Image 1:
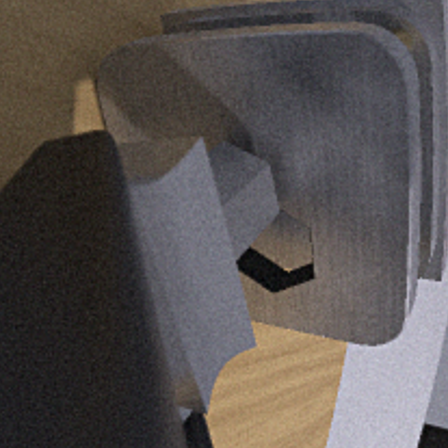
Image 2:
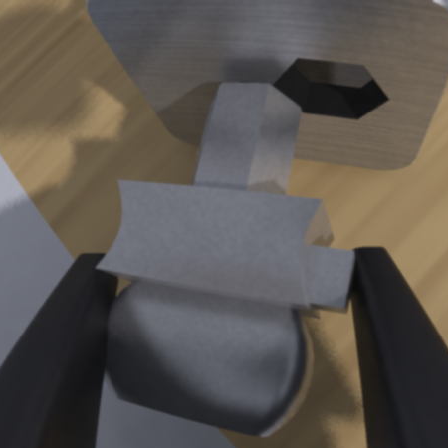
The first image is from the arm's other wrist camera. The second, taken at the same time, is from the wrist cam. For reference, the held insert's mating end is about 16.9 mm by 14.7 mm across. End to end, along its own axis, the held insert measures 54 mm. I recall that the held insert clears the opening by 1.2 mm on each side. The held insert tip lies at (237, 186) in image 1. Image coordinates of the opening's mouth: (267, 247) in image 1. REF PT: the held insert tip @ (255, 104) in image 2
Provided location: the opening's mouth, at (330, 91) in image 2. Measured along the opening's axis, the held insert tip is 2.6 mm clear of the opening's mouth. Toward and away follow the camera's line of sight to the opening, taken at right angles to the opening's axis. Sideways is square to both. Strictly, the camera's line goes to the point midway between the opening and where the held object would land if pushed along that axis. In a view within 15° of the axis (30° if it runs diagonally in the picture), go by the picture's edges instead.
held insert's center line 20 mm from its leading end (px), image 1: (171, 247)
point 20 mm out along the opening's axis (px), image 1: (211, 313)
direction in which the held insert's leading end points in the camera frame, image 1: [0.54, -0.54, 0.65]
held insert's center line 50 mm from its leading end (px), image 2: (194, 393)
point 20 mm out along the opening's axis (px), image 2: (313, 200)
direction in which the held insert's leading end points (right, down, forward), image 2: [0.18, -0.96, 0.20]
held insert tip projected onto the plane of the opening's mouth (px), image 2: (258, 92)
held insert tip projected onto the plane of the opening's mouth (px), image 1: (244, 180)
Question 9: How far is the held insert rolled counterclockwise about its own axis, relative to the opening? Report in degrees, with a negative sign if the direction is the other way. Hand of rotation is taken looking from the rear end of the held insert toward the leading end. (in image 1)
5
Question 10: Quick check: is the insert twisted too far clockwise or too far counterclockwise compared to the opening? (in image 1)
counterclockwise
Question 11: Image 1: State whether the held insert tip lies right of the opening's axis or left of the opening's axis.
left
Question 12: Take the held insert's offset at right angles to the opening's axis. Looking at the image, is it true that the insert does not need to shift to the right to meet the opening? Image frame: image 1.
No
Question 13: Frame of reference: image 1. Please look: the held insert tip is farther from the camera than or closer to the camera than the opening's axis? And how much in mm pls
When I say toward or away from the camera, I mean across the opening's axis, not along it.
closer, 7.4 mm
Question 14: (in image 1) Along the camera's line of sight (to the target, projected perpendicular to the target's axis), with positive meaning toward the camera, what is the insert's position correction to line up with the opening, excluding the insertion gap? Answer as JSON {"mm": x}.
{"mm": -7.4}
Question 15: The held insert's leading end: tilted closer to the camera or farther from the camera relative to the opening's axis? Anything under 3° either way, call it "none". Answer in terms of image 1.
none
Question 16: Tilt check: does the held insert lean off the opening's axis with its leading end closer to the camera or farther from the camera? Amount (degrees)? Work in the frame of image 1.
0°
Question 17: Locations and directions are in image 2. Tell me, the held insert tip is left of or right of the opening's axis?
left
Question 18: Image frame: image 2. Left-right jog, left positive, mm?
-12.3 mm
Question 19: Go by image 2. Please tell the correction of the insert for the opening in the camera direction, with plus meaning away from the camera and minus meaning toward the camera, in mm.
-4.9 mm
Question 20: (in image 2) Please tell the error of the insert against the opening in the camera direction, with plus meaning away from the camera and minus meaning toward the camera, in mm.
+4.9 mm
